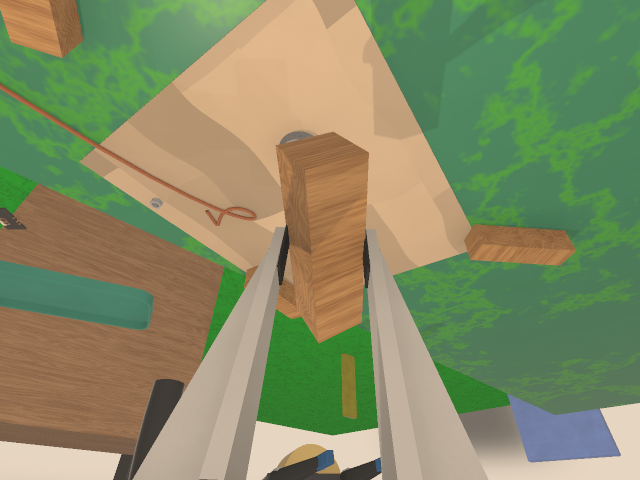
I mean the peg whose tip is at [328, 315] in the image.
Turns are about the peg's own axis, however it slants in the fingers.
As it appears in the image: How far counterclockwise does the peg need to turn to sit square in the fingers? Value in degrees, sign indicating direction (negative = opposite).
-31
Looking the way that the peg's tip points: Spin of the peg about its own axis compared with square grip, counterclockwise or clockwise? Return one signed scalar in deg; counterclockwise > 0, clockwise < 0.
31
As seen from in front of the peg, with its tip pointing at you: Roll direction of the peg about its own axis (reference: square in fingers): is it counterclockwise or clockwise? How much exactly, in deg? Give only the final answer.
Clockwise, 31°
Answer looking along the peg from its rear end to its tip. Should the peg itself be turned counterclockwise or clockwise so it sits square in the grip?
Clockwise
